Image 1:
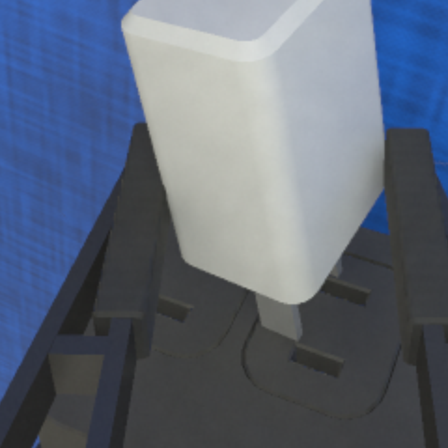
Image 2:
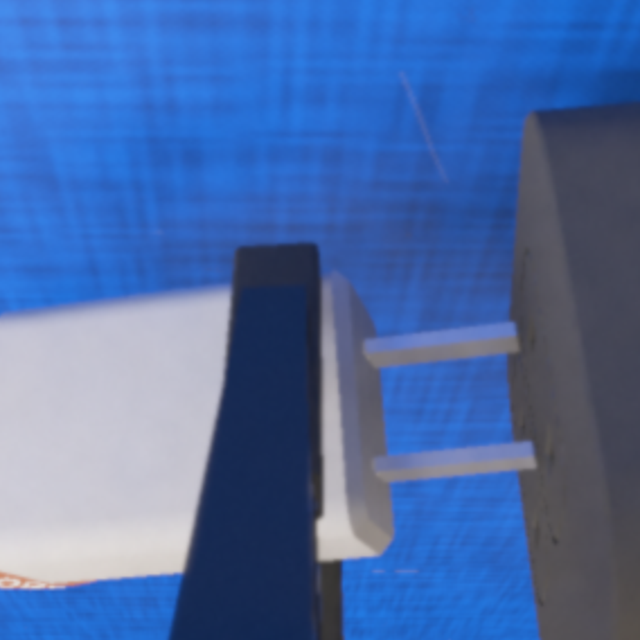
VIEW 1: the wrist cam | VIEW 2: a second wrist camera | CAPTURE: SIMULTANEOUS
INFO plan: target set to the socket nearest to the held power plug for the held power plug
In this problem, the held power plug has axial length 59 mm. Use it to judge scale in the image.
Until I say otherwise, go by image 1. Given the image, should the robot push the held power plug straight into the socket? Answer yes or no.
No. Tilt the held power plug's back end 6.4° to the right and 2.5° nearer to the camera, pivoting on its leading end. Turn it 8.5° anticlockwise, as seen from its back end. Move the held power plug 0.0041 m to the right and 0.0039 m nearer to the camera. Then guide it straight in.

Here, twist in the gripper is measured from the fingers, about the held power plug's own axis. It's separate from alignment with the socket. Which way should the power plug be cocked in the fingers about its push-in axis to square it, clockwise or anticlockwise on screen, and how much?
anticlockwise, 30.3°
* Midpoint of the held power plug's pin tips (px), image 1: (303, 299)
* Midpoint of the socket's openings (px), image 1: (330, 324)
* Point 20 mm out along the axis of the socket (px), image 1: (331, 233)
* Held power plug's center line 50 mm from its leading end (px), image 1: (256, 33)
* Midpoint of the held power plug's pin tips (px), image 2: (528, 394)
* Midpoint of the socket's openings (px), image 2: (540, 393)
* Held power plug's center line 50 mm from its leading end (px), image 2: (89, 441)
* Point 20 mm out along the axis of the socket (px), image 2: (344, 405)
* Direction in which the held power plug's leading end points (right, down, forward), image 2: [0.97, -0.15, -0.18]
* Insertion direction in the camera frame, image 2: [0.99, -0.08, -0.08]
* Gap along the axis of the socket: 0.0006 m
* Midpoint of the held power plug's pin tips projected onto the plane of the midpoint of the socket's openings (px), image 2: (534, 393)
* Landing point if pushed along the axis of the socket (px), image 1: (303, 301)
